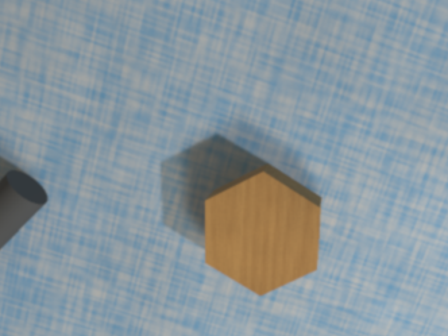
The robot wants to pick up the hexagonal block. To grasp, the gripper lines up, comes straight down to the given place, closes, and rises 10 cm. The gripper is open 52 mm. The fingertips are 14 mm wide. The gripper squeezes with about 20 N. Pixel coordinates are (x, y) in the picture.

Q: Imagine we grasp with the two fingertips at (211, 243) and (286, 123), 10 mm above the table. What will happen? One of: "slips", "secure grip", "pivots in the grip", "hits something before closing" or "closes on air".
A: hits something before closing
